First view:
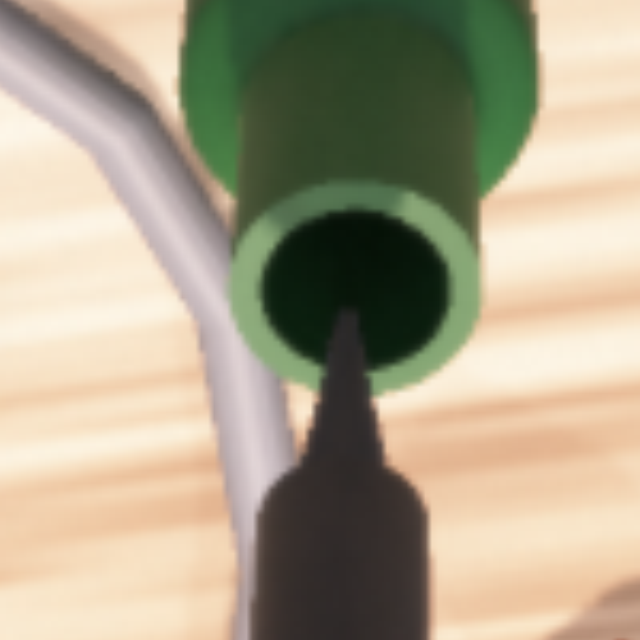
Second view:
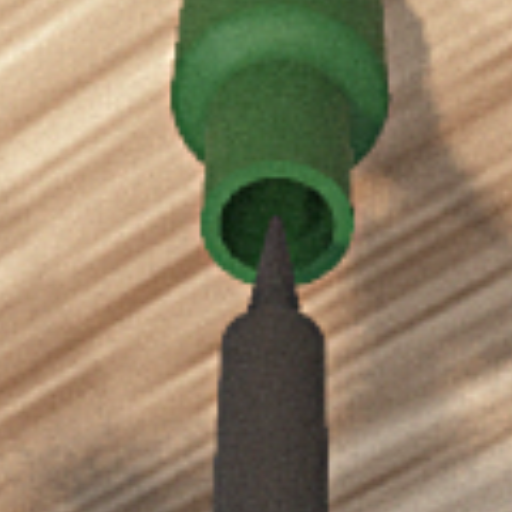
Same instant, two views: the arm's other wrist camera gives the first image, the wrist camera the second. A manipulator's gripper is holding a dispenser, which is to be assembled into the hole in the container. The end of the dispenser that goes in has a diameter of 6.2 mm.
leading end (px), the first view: [346, 318]
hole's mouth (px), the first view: [355, 291]
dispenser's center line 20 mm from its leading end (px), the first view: [343, 506]
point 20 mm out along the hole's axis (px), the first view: [352, 476]
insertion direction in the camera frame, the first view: [0.00, -0.68, 0.74]
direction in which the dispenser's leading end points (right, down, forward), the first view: [0.00, -0.68, 0.74]
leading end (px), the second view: [276, 221]
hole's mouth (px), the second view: [276, 226]
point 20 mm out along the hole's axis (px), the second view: [274, 339]
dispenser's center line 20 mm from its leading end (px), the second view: [273, 335]
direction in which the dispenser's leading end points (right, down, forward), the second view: [0.00, -0.68, 0.74]
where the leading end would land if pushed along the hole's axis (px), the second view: [276, 215]
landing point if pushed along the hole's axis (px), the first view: [347, 308]
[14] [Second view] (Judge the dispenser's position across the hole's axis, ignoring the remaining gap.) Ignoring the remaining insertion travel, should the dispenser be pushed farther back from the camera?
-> Yes.
